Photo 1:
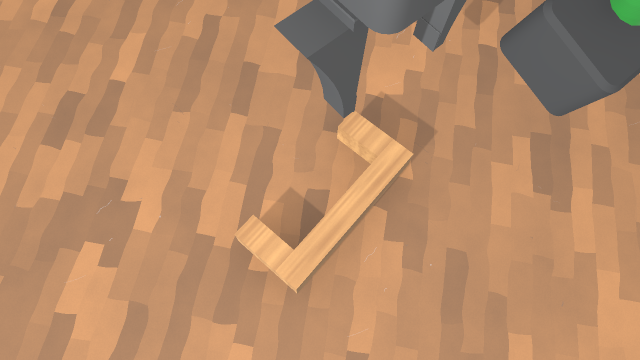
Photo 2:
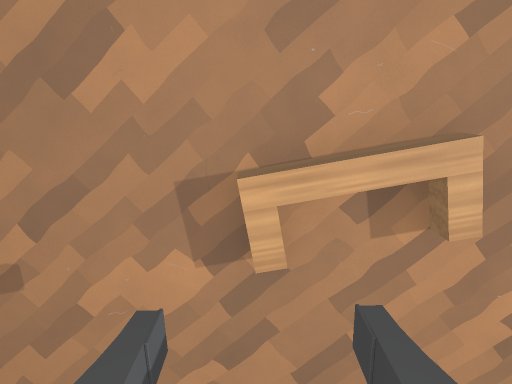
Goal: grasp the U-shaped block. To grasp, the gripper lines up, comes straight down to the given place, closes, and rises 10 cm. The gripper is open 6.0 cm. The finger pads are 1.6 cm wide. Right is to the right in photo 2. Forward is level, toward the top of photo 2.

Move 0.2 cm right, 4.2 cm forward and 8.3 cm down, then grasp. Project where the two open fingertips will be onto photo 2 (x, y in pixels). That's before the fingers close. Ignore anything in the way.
(205, 157) and (317, 154)

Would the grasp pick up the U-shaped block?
No.
